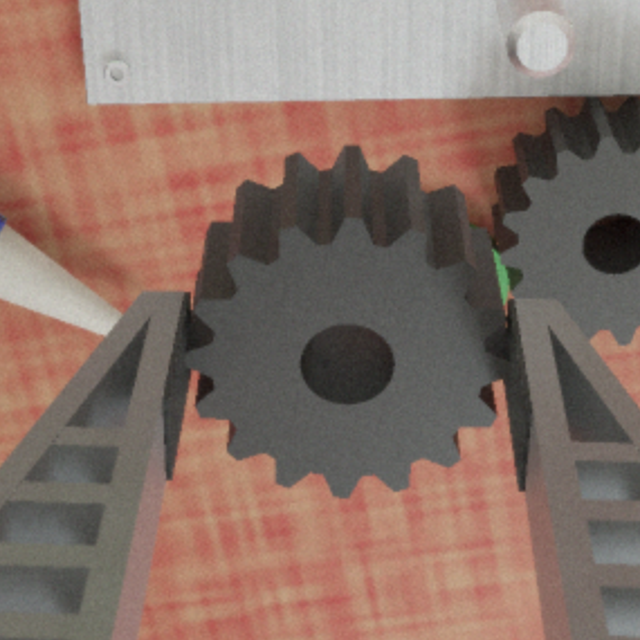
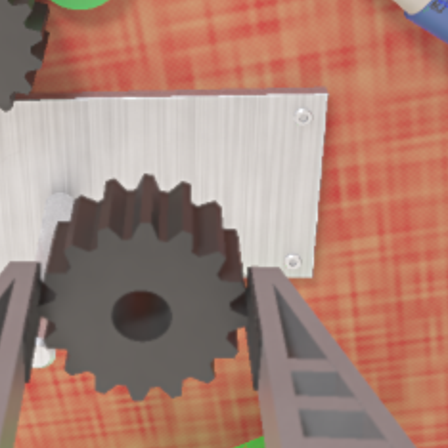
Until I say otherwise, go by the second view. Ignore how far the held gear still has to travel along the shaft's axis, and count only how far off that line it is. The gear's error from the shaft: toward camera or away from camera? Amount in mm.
Toward camera, 29.0 mm.

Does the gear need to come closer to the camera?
No.

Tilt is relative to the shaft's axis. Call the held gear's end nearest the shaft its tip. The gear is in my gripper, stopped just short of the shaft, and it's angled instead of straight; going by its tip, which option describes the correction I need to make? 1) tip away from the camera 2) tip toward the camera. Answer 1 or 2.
2

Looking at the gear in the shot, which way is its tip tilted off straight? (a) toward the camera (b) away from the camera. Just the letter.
b

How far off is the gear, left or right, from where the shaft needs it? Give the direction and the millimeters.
19.0 mm right
